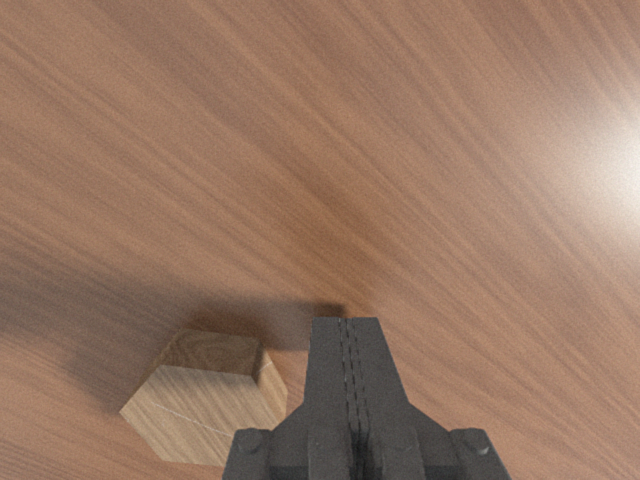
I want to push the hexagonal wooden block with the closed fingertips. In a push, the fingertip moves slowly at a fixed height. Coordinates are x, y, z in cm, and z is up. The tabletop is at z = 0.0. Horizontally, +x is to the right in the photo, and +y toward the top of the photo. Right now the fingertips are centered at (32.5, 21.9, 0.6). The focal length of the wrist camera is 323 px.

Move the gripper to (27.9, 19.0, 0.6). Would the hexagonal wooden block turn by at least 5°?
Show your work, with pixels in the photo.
The push goes from (343, 342) to (215, 405).
In the photo, it goes mostly left.
The center of mass is at (210, 400). Projected to the push's height, it's at (212, 394).
The push's line passes below the center of mass.
Pushing left, below the center of mass, turns it clockwise.
Answer: Yes
